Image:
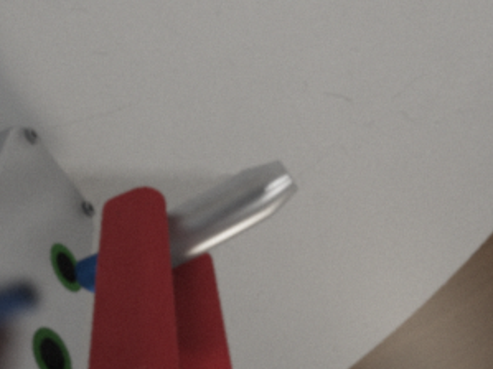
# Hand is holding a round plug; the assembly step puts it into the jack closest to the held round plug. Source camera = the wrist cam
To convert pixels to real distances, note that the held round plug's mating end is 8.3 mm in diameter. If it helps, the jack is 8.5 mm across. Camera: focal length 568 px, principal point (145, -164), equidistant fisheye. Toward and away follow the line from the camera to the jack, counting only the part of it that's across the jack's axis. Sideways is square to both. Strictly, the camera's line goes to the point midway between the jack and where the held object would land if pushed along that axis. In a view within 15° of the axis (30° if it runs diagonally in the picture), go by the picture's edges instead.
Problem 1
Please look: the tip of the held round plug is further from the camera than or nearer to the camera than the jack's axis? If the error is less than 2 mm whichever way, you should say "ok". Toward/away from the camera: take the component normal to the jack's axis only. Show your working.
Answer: Leading end at (82, 278), jack at (66, 267)
Gap along the axis ≈ 6.3 mm
Pushed straight in, it lands at (57, 286)
Its miss has a component of 15.6 px nearer to the camera
Scale that way ≈ 2.02 px/mm
Offset = 15.6 / 2.02 = 7.7 mm
Answer: Nearer

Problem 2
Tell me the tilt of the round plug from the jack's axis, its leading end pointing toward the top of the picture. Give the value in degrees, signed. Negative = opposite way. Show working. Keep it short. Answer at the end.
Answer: Leading end at (82, 278)
30 mm back along its center line: (205, 221)
If it were straight, that would be at (209, 228)
The difference has a component of 7.9 px toward the top of the picture
At about 4.63 px/mm, that's 7.9 / 4.63 = 1.7 mm
Its back end leans asin(1.7 / 30) = 3° that way, so its leading end points toward the bottom of the picture
Answer: -3
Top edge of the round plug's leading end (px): (76, 267)
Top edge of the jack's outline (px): (59, 251)
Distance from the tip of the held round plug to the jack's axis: 8.5 mm
